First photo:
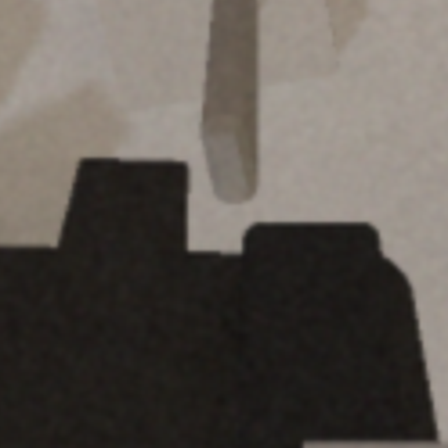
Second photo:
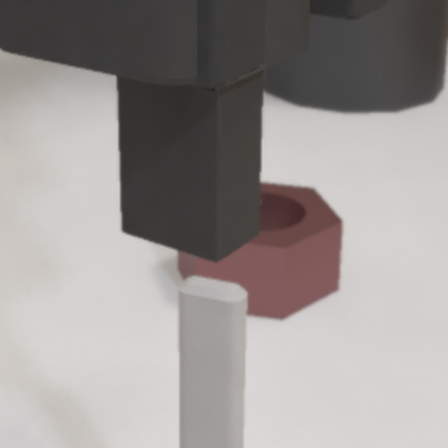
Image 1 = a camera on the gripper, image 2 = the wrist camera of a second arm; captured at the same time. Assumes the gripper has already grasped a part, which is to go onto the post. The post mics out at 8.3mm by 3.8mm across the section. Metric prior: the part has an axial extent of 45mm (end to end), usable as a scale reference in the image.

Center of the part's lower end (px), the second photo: [190, 234]
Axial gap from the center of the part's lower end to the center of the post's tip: 9.8 mm
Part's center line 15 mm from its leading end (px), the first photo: [118, 327]

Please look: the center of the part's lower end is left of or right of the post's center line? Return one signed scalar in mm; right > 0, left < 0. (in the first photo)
-7.0

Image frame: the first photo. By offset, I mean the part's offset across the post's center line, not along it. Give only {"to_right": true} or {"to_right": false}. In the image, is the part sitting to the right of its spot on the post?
{"to_right": false}

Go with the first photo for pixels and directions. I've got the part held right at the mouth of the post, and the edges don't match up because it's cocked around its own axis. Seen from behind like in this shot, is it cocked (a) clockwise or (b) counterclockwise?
a

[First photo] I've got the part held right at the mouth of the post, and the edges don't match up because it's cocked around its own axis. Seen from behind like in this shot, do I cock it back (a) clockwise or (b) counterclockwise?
b
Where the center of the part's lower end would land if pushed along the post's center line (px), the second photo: [190, 313]
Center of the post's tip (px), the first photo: [229, 164]
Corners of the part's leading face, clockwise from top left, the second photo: [118, 233], [165, 207], [261, 235], [217, 265]

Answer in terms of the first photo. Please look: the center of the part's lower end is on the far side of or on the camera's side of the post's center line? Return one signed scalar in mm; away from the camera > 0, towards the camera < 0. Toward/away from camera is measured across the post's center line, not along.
2.4

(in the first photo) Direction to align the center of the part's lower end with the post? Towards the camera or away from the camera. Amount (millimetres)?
Towards, 2.4 mm
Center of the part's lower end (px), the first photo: [133, 233]
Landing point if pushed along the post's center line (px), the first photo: [142, 181]

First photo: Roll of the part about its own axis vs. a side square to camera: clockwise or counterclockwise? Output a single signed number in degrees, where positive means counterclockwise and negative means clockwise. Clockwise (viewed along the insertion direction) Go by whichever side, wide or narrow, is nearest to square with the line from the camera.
8
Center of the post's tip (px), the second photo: [212, 283]
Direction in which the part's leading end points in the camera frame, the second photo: [-0.01, 0.91, 0.41]
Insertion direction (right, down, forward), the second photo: [-0.01, 0.91, 0.41]
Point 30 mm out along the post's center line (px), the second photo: [214, 35]
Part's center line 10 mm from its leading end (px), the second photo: [190, 148]
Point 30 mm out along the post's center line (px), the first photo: [220, 344]
